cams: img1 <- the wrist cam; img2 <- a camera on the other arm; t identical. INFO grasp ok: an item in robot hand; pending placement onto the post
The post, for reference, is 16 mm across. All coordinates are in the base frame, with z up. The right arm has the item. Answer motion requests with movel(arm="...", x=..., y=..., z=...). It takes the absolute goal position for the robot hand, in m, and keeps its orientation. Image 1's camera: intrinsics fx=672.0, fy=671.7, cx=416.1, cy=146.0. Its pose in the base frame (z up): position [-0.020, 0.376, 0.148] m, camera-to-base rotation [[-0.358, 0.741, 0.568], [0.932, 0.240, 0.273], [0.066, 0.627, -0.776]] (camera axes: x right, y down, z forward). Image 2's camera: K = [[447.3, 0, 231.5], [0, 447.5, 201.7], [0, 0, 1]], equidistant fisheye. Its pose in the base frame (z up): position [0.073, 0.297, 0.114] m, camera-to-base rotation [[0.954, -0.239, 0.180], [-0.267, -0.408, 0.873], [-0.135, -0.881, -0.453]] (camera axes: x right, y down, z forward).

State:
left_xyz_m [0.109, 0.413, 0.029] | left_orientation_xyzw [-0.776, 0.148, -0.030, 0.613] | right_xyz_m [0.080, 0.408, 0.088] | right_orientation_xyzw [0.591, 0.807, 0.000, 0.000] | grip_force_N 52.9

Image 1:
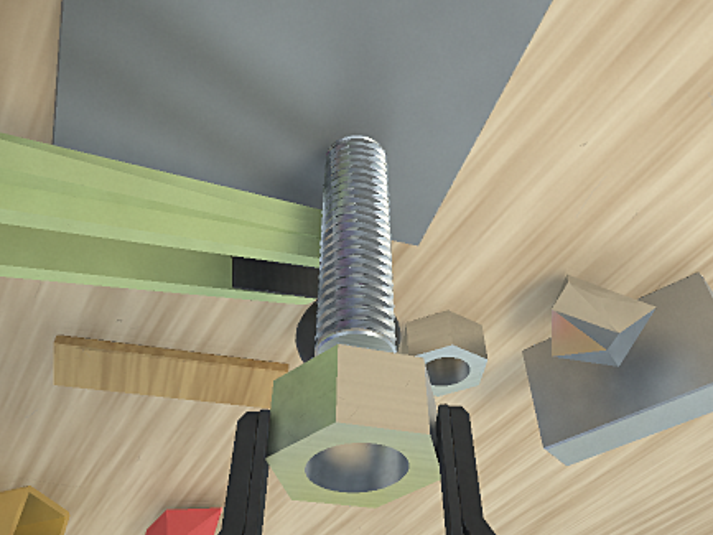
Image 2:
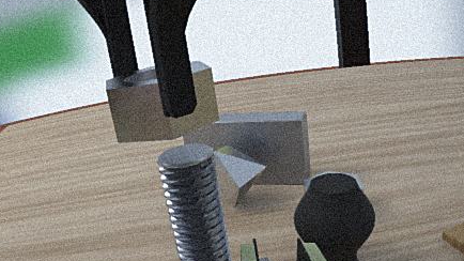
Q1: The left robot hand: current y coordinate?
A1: 0.413 m
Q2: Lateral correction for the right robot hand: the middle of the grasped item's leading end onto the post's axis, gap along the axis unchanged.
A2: movel(arm="right", x=0.084, y=0.409, z=0.088)
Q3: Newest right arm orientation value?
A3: [0.591, 0.807, 0.000, 0.000]
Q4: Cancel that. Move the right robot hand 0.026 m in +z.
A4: movel(arm="right", x=0.080, y=0.408, z=0.114)
